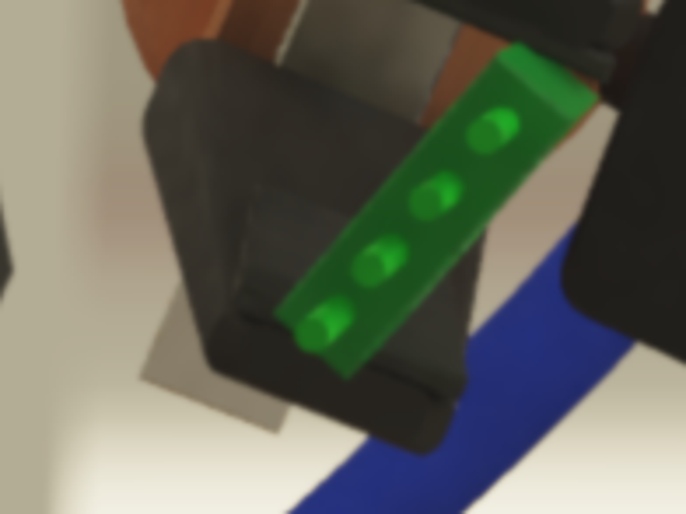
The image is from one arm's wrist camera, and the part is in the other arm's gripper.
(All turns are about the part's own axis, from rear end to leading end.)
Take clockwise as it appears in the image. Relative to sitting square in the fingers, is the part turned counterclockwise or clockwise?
Clockwise
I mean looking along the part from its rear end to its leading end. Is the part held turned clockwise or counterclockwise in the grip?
Counterclockwise
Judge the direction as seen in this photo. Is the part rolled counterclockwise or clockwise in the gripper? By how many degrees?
Clockwise, 16 degrees
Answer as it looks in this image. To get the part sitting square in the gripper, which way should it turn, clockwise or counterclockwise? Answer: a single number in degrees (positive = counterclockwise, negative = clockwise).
+16
